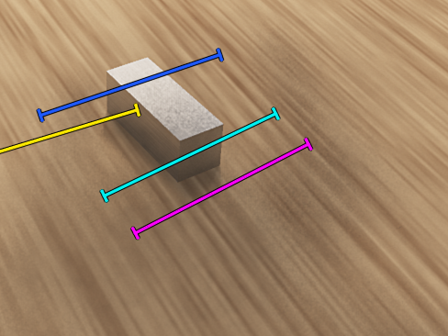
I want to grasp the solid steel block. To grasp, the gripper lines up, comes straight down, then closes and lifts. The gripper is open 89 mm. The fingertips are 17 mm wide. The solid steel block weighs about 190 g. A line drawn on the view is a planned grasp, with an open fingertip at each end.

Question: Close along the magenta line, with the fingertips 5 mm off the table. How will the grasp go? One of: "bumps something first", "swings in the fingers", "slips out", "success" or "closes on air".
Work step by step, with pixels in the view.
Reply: Open fingertips: (135, 233) and (308, 144)
Way in: clear.
Between the pads: nothing. They close 7 mm to the side of it.
Answer: closes on air
